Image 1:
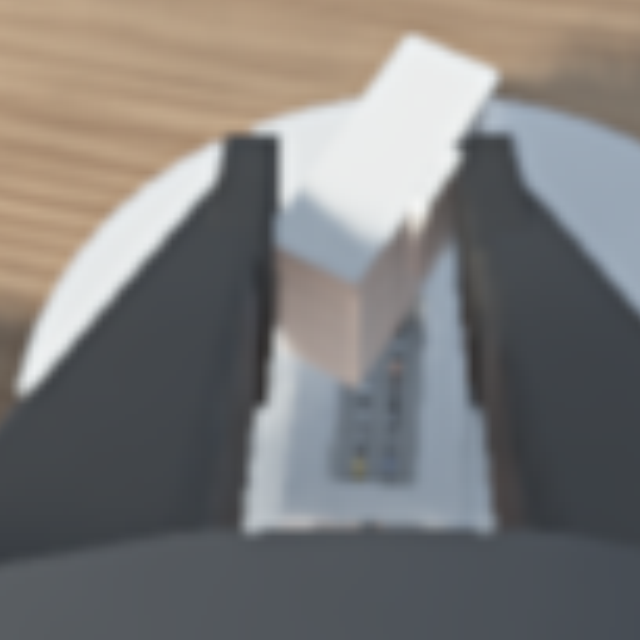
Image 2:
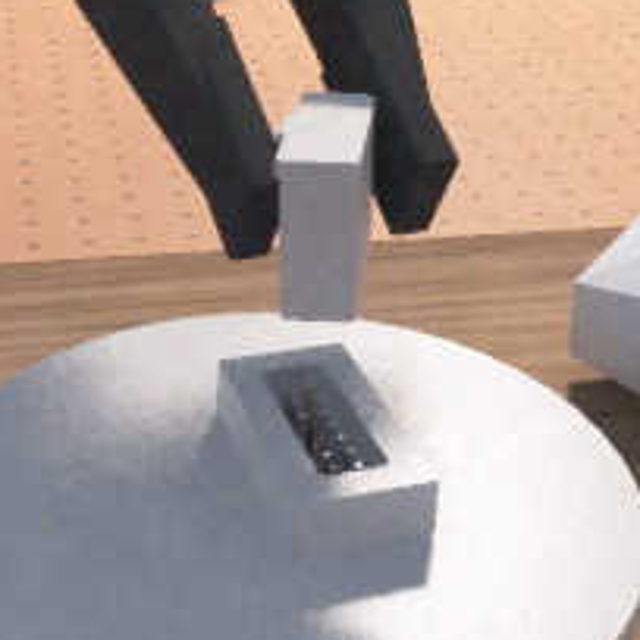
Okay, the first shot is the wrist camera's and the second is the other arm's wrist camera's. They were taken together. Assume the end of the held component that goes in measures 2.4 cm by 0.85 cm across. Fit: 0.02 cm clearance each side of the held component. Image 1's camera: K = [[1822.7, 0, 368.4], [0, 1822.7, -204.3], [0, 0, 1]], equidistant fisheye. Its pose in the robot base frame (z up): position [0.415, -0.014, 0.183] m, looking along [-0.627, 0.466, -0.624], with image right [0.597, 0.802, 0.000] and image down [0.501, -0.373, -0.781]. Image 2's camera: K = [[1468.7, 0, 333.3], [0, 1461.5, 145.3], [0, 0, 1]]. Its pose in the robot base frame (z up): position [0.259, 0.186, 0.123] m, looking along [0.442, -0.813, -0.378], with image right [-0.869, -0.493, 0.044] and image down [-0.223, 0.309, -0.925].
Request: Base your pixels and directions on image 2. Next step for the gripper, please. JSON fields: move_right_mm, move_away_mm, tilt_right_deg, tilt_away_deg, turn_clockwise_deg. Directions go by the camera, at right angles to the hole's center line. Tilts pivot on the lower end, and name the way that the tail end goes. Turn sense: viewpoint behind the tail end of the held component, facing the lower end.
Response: {"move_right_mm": 0.1, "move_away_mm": -0.1, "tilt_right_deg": 2, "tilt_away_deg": -3, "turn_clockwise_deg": -26}
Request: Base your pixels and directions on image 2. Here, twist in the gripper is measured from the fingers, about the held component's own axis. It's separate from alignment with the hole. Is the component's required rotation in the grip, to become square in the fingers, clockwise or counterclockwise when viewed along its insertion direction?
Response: Counterclockwise
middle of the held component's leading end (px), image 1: [380, 274]
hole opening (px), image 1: [379, 382]
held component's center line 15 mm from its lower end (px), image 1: [383, 183]
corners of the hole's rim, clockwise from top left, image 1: [345, 286], [428, 290], [417, 486], [327, 481]
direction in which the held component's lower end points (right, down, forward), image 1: [-0.01, 0.74, 0.68]
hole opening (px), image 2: [321, 416]
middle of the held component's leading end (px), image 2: [328, 279]
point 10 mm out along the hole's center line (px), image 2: [325, 346]
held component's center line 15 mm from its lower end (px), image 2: [328, 160]
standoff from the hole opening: 19.1 mm
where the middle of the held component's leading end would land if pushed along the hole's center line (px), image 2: [321, 415]
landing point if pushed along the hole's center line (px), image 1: [380, 383]
